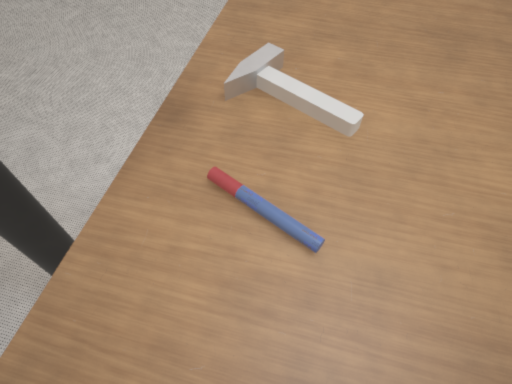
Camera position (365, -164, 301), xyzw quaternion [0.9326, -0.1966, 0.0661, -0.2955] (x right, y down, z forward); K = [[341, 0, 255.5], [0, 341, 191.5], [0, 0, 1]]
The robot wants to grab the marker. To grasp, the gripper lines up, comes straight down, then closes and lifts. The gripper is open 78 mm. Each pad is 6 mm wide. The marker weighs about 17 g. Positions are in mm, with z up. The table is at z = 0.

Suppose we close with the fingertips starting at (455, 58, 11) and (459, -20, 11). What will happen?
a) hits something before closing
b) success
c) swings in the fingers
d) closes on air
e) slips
a

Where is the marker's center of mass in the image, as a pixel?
(262, 206)
